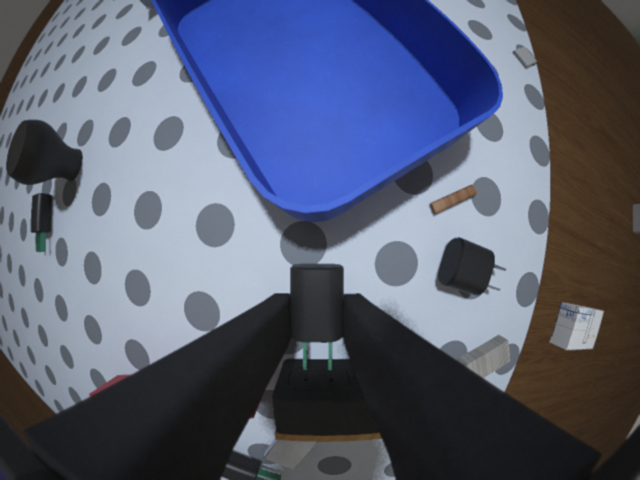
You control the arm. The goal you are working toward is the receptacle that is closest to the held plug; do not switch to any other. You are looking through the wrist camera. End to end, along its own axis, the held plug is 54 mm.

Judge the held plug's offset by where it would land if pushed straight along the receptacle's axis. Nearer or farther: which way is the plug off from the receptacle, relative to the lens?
Farther
